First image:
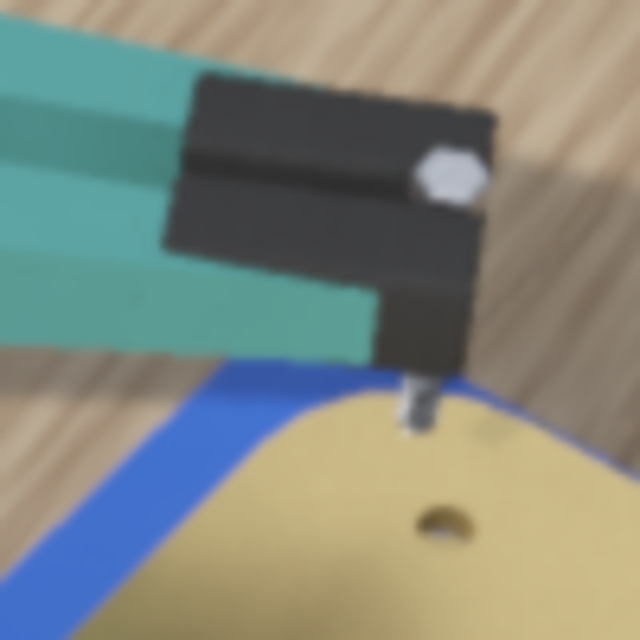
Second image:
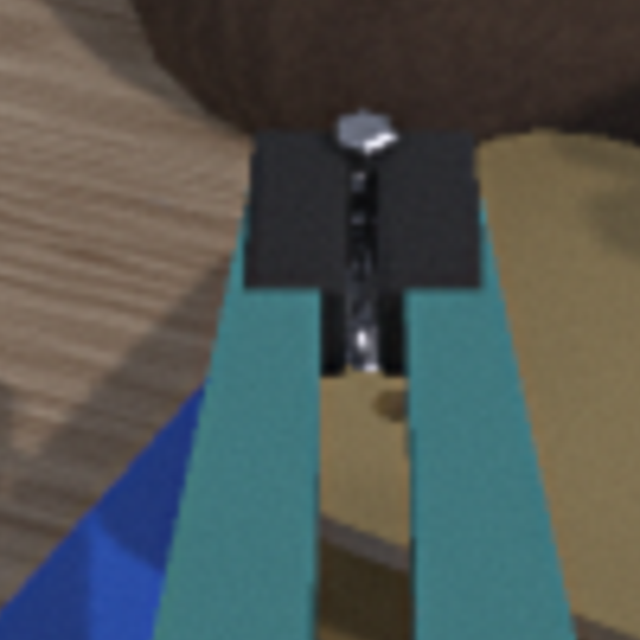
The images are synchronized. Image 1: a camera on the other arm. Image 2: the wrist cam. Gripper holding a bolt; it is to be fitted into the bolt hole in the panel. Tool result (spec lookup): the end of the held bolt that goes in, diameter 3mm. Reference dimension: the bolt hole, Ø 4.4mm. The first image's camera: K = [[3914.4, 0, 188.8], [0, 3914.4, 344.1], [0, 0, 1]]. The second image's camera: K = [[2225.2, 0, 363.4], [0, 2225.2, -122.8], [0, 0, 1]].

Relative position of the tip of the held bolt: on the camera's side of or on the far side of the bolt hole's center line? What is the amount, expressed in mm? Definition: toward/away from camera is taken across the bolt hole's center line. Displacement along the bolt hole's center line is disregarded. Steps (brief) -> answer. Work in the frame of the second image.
The second image: tip at (364, 362), bolt hole at (396, 404)
The first image: tip at (417, 422), bolt hole at (445, 527)
Let g be the gap along the axis, d the offset away from the second image's camera, and s the offset to the right in the second image
s ≈ -2.9 mm
In the second image it looks 3.6 mm out along the axis: 0.75 g + 0.66 d + 0.01 s = 3.6
In the first image it looks -3.2 mm across the axis (right is positive): 1.0 d + 0.01 s = -3.2
Solving: g = 7.6 mm, d = -3.2 mm
Answer: 3.2 mm to the camera's side
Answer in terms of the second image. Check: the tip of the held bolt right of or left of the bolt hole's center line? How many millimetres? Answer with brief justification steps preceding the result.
Tip at (364, 362), bolt hole at (396, 404)
Gap along the axis ≈ 7.7 mm
Pushed straight in, it lands at (364, 428)
Its miss has a component of 32.3 px left
Scale that way ≈ 11.0 px/mm
Offset = 32.3 / 11.0 = 2.9 mm
Answer: 2.9 mm left
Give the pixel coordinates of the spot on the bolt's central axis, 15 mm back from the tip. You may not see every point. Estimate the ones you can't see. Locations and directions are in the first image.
(438, 277)
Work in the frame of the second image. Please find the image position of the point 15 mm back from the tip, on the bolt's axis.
(364, 225)
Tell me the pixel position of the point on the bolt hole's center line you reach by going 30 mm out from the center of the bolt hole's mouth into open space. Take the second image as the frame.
(398, 133)
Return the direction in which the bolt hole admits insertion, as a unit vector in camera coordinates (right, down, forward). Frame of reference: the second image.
[0.00, 0.88, 0.47]
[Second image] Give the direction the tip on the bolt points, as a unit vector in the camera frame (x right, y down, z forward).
[0.00, 0.88, 0.47]
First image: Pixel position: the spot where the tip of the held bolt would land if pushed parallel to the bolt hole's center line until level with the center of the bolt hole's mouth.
(407, 491)
